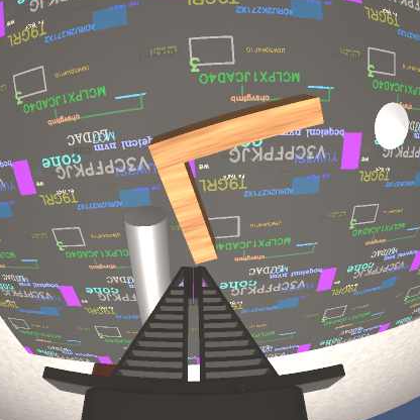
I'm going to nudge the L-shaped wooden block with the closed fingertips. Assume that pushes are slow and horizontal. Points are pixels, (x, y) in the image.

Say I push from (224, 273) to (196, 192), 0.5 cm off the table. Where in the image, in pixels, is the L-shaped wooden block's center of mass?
(216, 163)

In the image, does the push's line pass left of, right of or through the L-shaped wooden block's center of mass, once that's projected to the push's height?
Left of it

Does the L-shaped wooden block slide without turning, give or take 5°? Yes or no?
No
